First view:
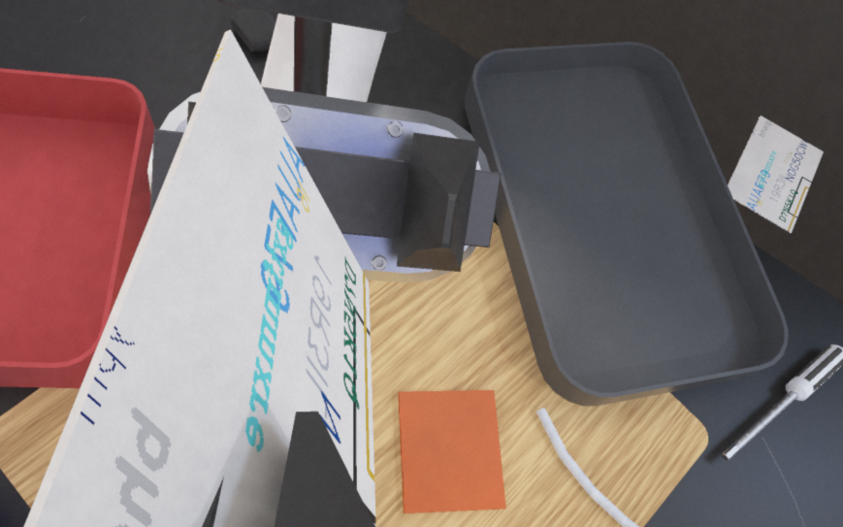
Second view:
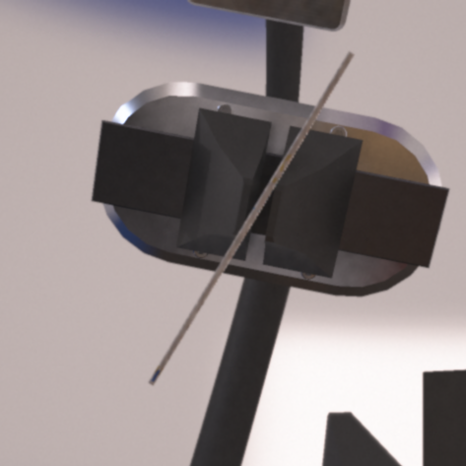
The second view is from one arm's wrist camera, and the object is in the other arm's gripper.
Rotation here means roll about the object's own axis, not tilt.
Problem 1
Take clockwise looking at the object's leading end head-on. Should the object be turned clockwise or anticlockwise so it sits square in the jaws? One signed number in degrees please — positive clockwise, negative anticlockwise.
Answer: -20
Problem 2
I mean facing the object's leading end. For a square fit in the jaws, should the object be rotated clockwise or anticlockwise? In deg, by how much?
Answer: 20° anticlockwise
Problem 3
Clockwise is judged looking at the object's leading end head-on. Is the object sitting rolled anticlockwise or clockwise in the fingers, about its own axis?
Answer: Clockwise
